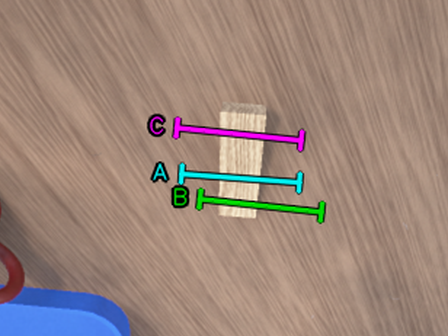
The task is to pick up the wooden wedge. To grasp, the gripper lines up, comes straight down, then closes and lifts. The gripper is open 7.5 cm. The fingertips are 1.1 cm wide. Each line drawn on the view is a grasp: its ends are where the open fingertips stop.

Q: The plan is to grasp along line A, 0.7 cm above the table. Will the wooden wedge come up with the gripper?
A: Yes
